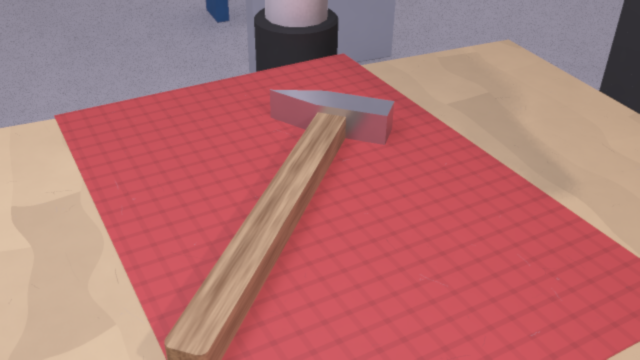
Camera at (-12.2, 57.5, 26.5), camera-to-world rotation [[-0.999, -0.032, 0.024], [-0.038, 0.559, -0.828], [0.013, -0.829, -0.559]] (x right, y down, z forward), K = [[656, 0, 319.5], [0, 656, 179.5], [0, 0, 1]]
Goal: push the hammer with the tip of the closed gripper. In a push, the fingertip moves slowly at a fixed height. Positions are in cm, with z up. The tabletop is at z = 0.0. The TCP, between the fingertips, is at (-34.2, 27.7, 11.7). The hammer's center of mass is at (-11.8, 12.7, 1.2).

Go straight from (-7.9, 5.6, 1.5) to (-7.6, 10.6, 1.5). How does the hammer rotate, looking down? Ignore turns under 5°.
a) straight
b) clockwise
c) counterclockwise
c
